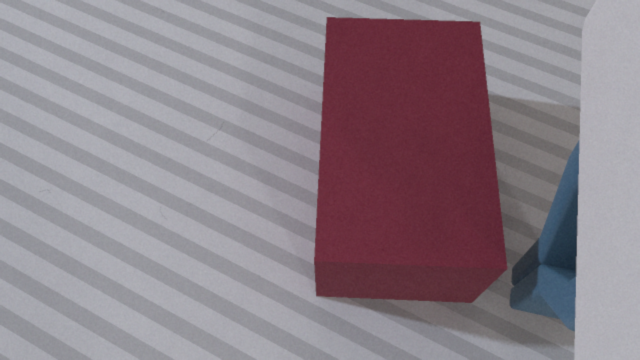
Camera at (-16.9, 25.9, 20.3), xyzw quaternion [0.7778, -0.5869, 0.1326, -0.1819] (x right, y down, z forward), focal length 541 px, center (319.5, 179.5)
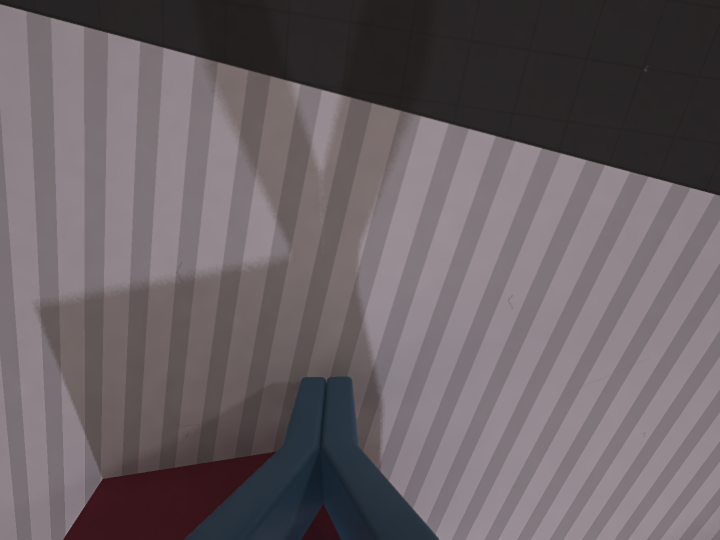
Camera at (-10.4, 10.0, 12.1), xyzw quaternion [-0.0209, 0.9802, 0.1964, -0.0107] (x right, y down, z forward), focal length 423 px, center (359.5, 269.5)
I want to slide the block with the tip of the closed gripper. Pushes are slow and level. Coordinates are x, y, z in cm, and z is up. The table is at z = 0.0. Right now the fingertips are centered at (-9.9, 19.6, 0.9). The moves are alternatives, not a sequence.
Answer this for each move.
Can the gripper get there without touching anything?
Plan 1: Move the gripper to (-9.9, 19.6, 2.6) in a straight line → Yes
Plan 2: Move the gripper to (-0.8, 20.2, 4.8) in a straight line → Yes
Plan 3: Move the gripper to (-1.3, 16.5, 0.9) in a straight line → Yes
